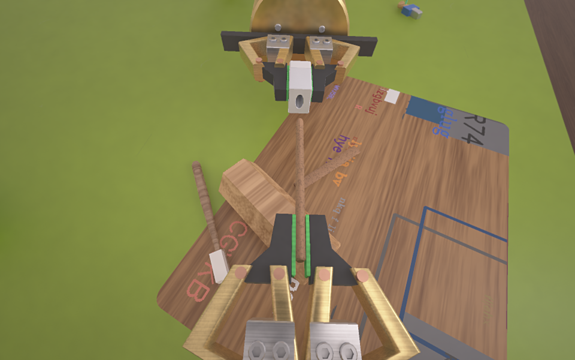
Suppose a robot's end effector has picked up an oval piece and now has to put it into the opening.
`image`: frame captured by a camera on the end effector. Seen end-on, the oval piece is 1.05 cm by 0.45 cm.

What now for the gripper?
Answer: It's lined up and straight, so push it straight in.

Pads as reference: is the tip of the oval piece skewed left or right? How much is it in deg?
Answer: 0°

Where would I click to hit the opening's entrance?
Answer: [299, 101]

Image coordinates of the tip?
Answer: [299, 123]

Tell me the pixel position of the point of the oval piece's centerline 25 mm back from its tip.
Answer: [299, 157]

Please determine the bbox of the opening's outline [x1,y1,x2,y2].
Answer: [295, 95, 303, 108]

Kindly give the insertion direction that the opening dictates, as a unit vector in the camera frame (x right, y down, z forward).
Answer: [0.02, -0.87, 0.49]

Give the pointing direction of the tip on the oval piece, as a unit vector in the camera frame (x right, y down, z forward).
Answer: [0.02, -0.87, 0.49]

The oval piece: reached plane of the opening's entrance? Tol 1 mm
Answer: No

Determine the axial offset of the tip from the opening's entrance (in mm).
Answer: 18.9

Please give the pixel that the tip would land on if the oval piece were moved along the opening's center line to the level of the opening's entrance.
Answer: [299, 101]

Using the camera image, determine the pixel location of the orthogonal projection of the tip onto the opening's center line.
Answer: [299, 123]
